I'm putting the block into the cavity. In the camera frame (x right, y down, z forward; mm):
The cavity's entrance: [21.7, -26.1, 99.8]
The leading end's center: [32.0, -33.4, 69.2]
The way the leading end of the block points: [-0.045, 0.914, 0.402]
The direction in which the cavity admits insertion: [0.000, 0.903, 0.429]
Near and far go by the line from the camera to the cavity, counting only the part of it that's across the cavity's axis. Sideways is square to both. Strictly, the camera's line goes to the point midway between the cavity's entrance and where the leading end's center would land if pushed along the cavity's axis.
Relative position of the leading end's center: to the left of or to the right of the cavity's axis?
right
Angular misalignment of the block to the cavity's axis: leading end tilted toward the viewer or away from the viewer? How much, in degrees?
2° toward
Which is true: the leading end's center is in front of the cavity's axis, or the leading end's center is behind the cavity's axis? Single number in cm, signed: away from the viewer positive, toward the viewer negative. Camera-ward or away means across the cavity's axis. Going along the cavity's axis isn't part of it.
-2.0
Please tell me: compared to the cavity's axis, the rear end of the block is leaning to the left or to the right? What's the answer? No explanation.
right
